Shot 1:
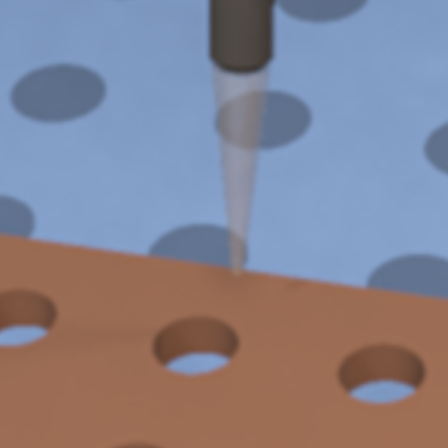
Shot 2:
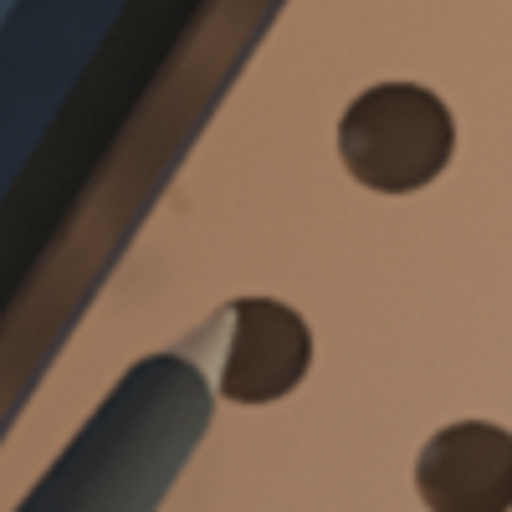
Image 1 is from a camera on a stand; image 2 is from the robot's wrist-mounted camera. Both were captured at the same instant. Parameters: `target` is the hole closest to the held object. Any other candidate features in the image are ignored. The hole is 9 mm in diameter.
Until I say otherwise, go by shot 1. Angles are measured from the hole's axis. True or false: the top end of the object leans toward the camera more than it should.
False
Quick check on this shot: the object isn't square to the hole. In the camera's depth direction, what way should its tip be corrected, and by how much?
Away from the camera, 15°
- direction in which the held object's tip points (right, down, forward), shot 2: [0.22, -0.07, 0.97]
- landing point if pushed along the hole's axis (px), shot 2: (222, 282)
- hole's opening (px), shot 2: (254, 350)
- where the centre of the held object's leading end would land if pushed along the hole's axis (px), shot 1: (241, 318)
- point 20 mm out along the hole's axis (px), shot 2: (277, 469)
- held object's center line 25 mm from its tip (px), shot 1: (241, 42)
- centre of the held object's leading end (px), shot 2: (228, 314)
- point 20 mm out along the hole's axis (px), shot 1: (179, 192)
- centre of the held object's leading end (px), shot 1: (237, 272)
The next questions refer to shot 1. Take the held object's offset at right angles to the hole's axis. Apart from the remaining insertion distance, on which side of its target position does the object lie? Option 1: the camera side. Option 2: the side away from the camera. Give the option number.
2
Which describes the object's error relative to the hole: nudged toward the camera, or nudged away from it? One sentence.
It's nudged away from the camera.
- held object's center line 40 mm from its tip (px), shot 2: (108, 482)
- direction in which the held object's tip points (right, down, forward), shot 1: [-0.03, 0.85, 0.52]
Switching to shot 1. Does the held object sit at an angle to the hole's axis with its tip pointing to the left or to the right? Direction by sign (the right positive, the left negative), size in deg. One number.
-6
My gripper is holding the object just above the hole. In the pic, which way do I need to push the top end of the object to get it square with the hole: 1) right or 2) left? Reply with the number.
2
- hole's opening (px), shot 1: (195, 344)
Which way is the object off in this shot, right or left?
It's off to the right.
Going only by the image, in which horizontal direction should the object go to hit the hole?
Leftward
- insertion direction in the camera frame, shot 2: [-0.02, -0.22, 0.97]
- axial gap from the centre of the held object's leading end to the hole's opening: 6.1 mm
